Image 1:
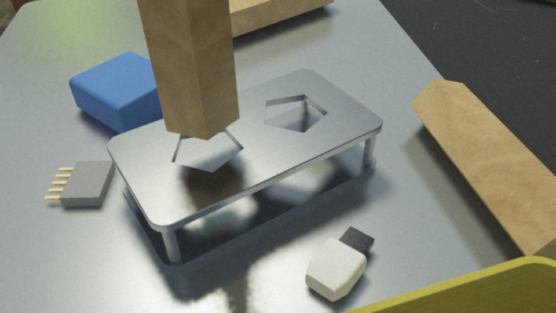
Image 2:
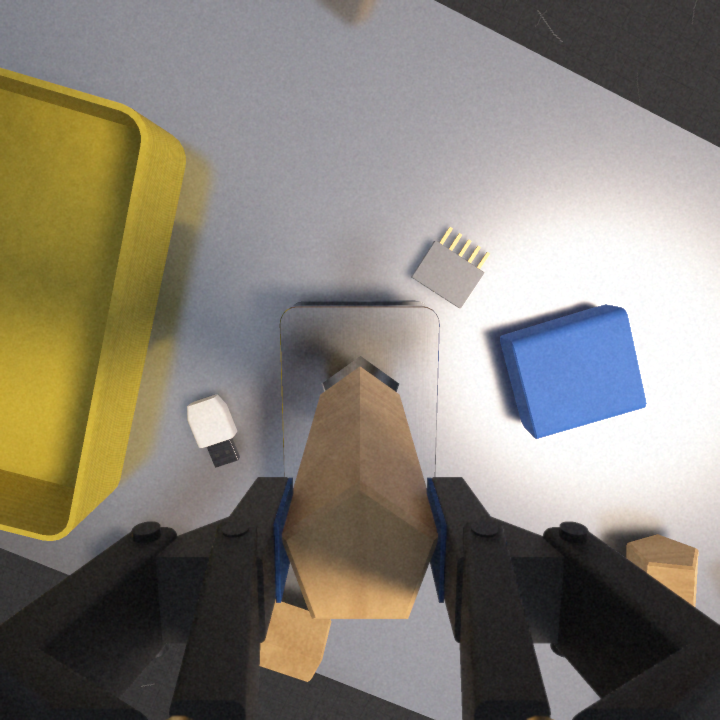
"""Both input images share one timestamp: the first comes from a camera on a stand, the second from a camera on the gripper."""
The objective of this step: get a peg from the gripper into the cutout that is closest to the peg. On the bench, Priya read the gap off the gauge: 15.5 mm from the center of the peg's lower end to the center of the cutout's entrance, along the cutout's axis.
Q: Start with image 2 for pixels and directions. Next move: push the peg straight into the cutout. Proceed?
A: Yes. It's lined up and straight, so push it straight in.
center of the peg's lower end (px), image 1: (202,120)
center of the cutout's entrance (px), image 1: (206,147)
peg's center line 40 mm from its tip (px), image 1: (188,32)
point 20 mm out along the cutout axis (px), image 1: (200,111)
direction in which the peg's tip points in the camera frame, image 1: [0.02, 0.76, 0.65]
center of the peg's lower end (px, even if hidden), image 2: (360,406)
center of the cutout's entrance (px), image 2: (360,396)
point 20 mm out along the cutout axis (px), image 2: (360,409)
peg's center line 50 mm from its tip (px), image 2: (360,452)
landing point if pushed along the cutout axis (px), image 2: (360,395)
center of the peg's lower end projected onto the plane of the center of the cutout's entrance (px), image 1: (206,147)

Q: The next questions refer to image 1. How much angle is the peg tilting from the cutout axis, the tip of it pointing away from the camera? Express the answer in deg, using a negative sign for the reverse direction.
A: 0.0
